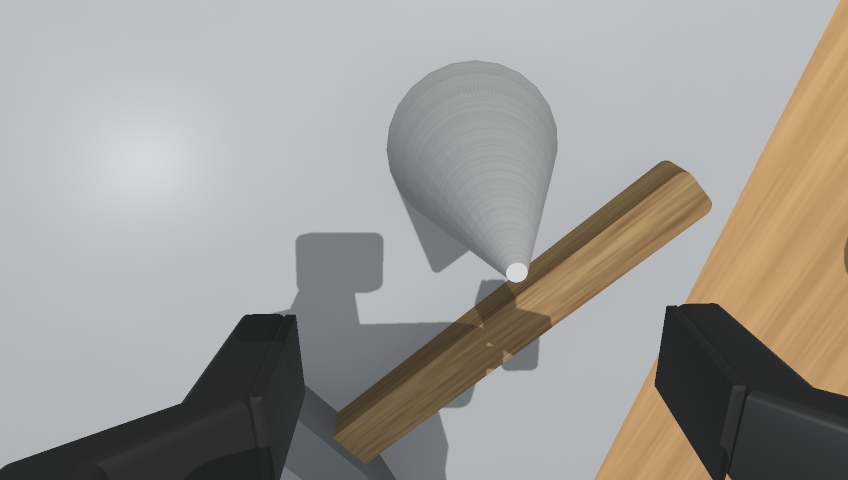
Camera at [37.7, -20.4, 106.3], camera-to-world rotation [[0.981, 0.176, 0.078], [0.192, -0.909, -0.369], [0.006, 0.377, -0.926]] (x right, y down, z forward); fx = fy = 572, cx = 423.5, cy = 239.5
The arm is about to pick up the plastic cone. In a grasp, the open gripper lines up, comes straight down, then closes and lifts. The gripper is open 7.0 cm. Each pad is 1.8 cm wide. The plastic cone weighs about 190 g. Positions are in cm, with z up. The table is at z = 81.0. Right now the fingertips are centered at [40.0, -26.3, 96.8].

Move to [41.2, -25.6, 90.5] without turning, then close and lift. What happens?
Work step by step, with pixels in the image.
Open fingertips: [385, 221] and [622, 215]
Their height above the table: 9.5 cm
Way in: clear.
The fingers overlap it by 3.4 cm from their tips.
Width at the pads: 2.4 cm
Once gripped, the pads press on it about 15° from head-on.
Weight: about 190 g
Center of mass: [479, 169], 0.1 cm horizontally from the middle of where it's gripped
The pads can hold that.
Answer: It's held firmly, and lifts cleanly.

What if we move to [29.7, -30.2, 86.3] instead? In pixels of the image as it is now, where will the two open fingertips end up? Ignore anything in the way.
[70, 239] and [255, 235]
